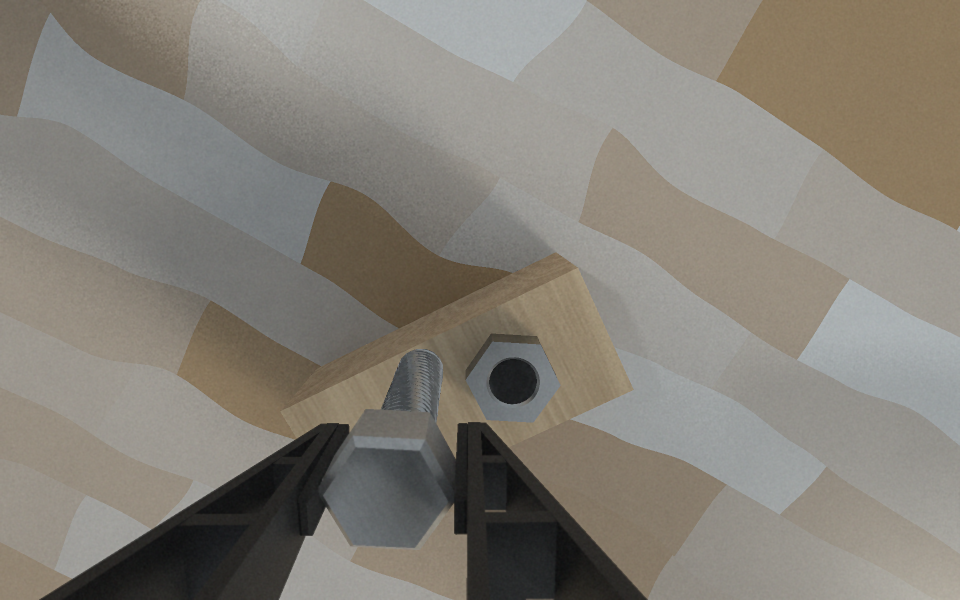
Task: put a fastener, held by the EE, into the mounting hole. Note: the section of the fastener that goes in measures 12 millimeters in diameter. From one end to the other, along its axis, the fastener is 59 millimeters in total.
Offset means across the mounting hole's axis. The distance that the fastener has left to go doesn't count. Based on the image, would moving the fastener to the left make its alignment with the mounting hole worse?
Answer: Yes
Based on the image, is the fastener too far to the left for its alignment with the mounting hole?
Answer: Yes
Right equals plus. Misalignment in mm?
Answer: -24.2 mm
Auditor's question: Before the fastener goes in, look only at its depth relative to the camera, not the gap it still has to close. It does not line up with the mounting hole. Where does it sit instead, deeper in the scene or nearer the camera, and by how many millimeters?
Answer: Nearer the camera, 3.9 mm
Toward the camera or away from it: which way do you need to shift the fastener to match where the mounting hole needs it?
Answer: Away
